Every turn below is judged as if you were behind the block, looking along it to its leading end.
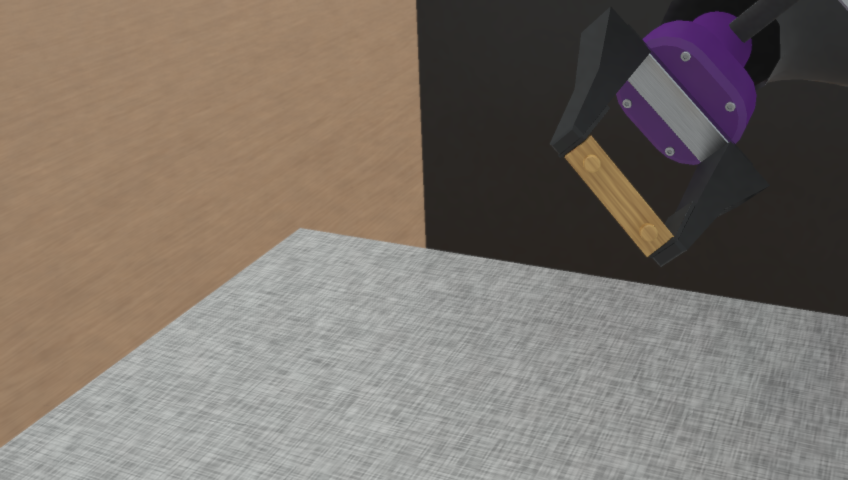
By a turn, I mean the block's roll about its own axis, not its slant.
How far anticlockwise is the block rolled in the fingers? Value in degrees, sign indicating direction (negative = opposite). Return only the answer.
3
